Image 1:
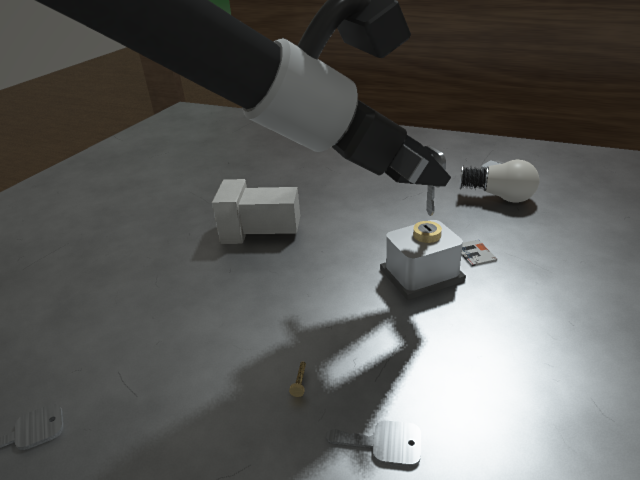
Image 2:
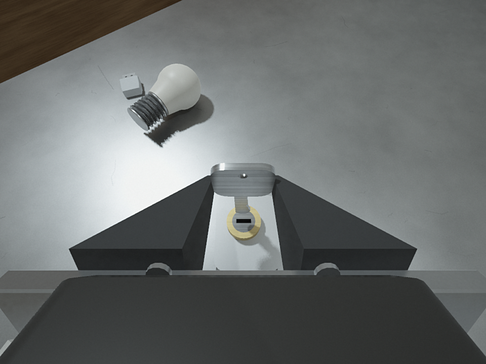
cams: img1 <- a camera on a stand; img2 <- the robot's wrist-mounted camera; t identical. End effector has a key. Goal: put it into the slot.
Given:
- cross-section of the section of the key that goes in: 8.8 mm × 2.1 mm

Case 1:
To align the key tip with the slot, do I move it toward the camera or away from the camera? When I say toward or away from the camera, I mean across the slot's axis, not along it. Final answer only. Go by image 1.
Toward
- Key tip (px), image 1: (430, 214)
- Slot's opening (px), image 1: (427, 228)
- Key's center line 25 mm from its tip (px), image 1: (432, 186)
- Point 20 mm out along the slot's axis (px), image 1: (428, 206)
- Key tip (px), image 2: (242, 212)
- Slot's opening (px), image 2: (243, 220)
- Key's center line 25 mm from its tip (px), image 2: (242, 196)
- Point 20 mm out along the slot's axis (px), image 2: (243, 210)
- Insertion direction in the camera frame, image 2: [0.00, 0.44, 0.90]
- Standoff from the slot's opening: 11.3 mm
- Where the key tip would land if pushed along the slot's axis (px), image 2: (242, 217)
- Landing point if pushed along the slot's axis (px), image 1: (429, 227)
